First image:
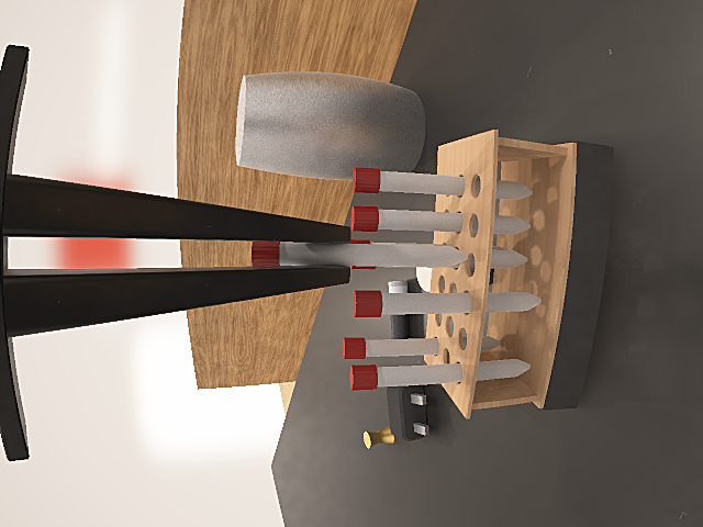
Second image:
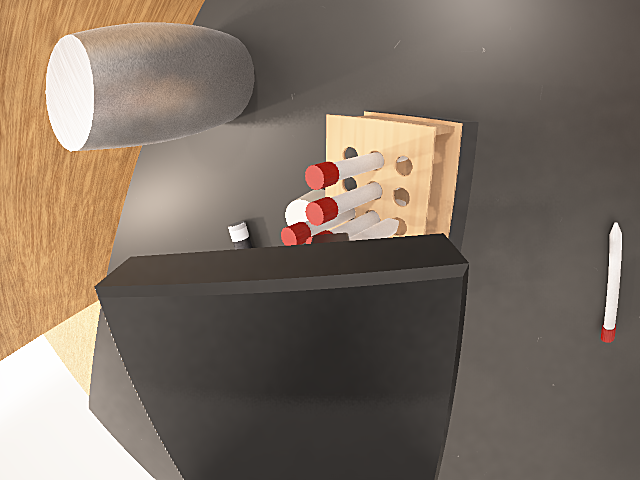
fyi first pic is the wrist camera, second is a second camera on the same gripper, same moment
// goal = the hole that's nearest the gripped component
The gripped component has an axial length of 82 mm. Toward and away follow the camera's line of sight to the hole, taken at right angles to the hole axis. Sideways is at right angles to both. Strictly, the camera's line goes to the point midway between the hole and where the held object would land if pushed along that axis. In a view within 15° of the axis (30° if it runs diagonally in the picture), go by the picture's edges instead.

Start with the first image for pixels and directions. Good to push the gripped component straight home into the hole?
No. Move the gripped component 3 mm toward the bottom of the picture and 1 mm away from the viewer. Then slide it straight in.
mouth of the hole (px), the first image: (469, 264)
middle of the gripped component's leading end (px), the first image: (467, 256)
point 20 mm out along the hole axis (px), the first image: (422, 264)
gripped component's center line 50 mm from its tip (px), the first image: (340, 254)
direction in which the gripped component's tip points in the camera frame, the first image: [0.99, 0.02, 0.13]
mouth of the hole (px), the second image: (397, 227)
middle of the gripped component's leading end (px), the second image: (397, 222)
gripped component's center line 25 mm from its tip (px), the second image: (369, 237)
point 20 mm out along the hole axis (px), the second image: (376, 239)
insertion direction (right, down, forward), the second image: [0.64, -0.30, 0.71]
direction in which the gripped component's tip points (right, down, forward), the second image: [0.64, -0.30, 0.71]
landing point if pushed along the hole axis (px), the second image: (399, 221)
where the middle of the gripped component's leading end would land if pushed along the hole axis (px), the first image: (470, 257)

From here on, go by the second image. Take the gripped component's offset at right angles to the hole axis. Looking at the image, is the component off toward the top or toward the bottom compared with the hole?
It's off toward the top of the image.

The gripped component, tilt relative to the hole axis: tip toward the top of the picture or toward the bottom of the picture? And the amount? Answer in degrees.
0.0°

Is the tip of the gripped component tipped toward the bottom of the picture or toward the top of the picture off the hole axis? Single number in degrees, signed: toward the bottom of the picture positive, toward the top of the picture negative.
0.0
